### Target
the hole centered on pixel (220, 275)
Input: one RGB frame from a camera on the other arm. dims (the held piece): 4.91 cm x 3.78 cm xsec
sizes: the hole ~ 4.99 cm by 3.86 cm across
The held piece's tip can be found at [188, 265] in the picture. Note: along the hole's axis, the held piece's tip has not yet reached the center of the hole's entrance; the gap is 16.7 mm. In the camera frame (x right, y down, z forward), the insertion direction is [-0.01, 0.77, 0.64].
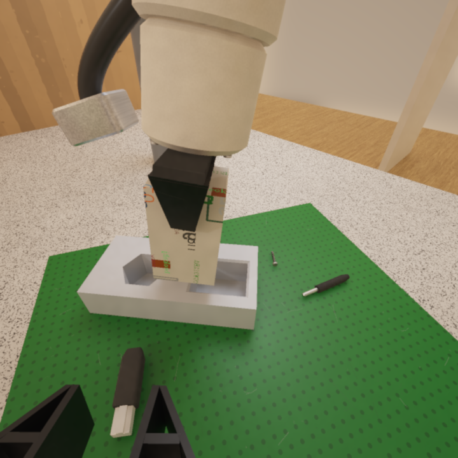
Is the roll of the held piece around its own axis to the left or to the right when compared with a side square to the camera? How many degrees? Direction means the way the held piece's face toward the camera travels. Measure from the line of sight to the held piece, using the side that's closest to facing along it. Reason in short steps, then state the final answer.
Across its tip, its midline runs from [160, 261] to [215, 268]
Square to the camera, that would run from [159, 265] to [215, 265]
So it's rolled about 9° to the left
Answer: 9 degrees left
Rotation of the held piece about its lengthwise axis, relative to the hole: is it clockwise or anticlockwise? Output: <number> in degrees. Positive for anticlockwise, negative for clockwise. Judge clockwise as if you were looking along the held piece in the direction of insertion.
3
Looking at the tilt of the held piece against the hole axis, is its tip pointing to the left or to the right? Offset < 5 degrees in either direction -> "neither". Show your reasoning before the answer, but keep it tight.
Tip at [188, 265]
30 mm back along its center line: [188, 240]
If it were straight, that would be at [184, 239]
The difference has a component of 4.3 px to the right
At about 1.28 px/mm, that's 4.3 / 1.28 = 3.4 mm
Its tail end leans asin(3.4 / 30) = 7° that way, so its tip points to the left
Answer: Left
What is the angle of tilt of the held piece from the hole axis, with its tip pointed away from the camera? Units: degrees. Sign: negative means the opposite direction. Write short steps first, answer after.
If it were straight, the held piece would be seen about 43° from end-on
It's seen about 41° from end-on
Its tail end leans 43 - 41 = 2° nearer to the camera, so its tip points further from the camera
Answer: 2
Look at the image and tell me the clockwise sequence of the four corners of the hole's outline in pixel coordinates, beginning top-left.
[197, 258], [248, 262], [245, 295], [188, 290]
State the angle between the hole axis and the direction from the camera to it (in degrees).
40
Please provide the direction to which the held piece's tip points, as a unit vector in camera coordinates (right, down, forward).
[-0.12, 0.76, 0.64]
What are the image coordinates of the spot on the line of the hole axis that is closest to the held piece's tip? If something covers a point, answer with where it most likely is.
[219, 263]
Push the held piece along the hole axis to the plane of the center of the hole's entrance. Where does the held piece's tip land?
[189, 277]
